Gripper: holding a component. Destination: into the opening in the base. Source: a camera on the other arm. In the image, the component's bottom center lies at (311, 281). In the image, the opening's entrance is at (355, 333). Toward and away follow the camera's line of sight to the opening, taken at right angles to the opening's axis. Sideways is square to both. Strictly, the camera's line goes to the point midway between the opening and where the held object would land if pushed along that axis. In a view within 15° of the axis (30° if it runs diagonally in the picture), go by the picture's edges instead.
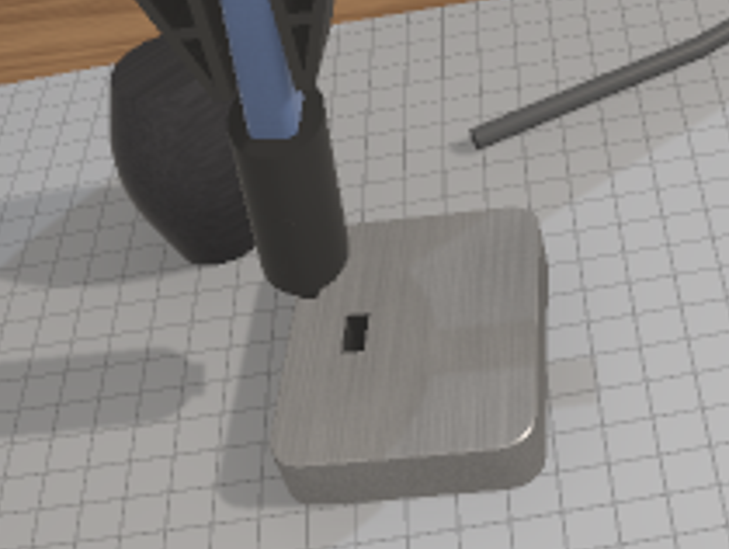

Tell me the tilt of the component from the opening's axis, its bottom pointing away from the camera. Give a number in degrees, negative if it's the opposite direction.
10
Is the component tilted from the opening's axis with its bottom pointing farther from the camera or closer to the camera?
Farther
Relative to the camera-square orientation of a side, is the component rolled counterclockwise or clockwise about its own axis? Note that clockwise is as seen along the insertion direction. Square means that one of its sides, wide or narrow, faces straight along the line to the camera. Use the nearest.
Clockwise
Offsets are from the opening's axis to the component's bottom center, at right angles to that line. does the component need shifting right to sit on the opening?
yes
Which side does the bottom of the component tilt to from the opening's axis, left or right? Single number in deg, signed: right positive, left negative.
-4
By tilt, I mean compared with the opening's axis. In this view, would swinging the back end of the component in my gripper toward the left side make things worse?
No
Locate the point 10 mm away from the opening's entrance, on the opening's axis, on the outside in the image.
(340, 290)
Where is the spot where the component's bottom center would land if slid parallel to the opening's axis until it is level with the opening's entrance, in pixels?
(330, 334)
